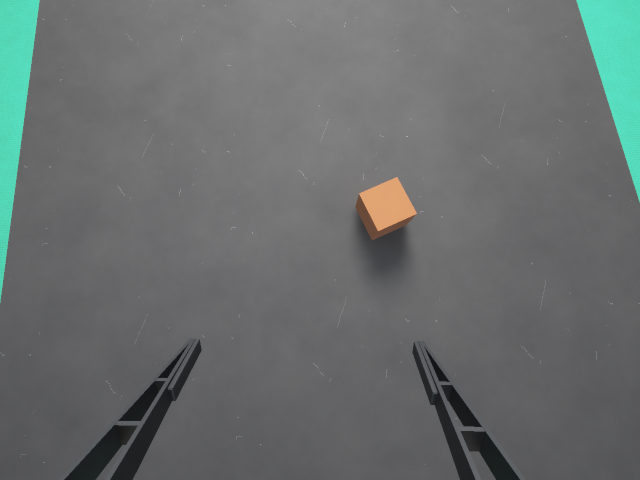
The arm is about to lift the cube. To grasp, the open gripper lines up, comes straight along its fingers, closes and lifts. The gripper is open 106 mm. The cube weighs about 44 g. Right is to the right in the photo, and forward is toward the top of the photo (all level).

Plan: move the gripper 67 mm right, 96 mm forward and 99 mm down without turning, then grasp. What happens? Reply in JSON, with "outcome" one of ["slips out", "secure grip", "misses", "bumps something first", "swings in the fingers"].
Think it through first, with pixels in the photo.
Open fingertips: (329, 215) and (453, 216)
Their height above the table: 30 mm
Way in: clear.
The fingers overlap it by 10 mm from their tips.
Width at the pads: 40 mm
Once gripped, the pads press on it about 10° from head-on.
Weight: about 44 g
Center of mass: (384, 210)
The pads can hold that.
Answer: {"outcome": "secure grip"}
